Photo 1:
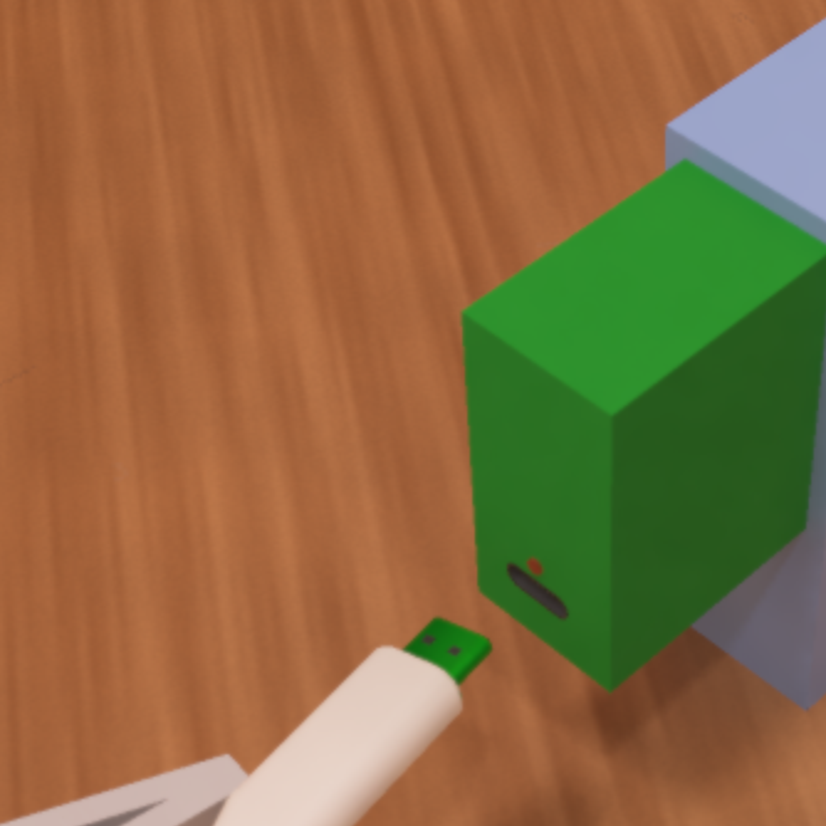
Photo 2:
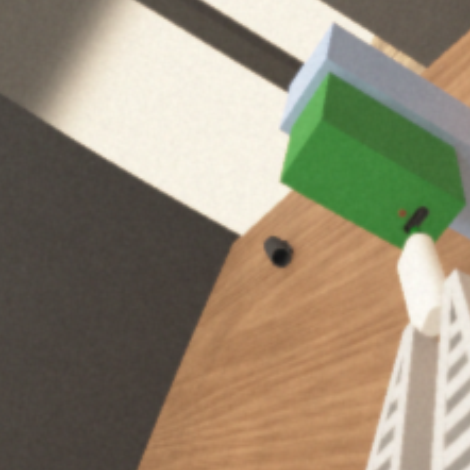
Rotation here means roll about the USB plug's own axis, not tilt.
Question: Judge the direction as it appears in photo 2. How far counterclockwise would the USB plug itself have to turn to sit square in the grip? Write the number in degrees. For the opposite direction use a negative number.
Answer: -9.4
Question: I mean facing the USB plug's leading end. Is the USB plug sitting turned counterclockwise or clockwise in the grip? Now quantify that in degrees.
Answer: Clockwise, 9.4°
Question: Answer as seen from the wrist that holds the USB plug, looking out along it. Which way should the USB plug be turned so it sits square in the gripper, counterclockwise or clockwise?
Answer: Clockwise
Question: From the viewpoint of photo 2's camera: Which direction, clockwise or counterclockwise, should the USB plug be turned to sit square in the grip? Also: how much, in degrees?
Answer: Clockwise, 9.4°
